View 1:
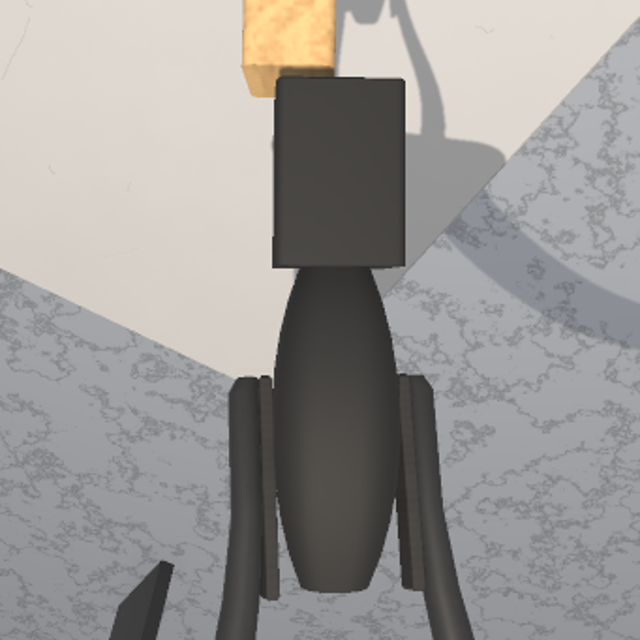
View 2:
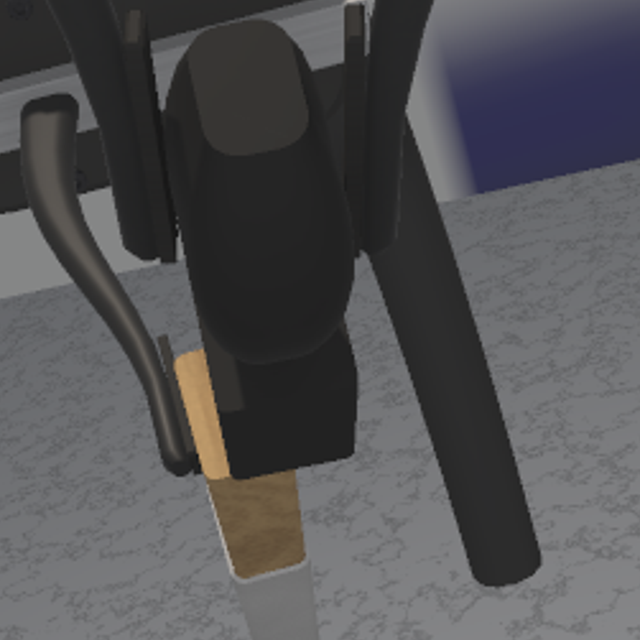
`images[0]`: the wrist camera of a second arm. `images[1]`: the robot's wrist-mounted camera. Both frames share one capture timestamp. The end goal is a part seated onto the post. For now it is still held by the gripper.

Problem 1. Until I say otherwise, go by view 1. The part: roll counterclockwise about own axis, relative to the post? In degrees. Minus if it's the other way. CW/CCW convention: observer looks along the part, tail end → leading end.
-4
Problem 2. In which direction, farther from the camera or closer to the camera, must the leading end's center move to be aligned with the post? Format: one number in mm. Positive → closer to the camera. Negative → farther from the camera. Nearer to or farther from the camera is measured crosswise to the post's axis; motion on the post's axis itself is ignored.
-0.1
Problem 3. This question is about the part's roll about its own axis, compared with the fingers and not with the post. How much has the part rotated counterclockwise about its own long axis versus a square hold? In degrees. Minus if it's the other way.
11
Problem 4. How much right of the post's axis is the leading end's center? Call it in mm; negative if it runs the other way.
6.3
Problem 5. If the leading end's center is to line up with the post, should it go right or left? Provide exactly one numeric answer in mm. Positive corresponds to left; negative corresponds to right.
6.3
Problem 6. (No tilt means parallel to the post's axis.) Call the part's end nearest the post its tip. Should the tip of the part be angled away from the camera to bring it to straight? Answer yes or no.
yes
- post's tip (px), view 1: [290, 82]
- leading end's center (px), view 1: [334, 94]
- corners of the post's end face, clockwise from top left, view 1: [240, 64], [335, 65], [333, 98], [251, 97]
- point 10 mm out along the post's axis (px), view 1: [288, 152]
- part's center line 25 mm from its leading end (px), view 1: [333, 272]
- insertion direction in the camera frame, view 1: [0.02, -0.99, 0.10]
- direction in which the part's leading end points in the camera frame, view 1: [0.01, -1.00, 0.07]
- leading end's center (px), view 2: [276, 389]
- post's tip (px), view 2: [232, 406]
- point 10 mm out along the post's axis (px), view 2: [225, 375]
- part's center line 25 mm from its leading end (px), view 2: [268, 305]
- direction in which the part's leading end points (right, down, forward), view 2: [0.03, 0.28, 0.96]
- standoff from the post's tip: 1.7 mm
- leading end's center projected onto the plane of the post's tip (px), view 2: [277, 394]
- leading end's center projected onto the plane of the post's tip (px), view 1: [334, 83]
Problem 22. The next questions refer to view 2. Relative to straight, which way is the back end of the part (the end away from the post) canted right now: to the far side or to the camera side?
Camera side
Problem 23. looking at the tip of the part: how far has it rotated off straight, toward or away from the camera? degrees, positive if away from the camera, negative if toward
+2°
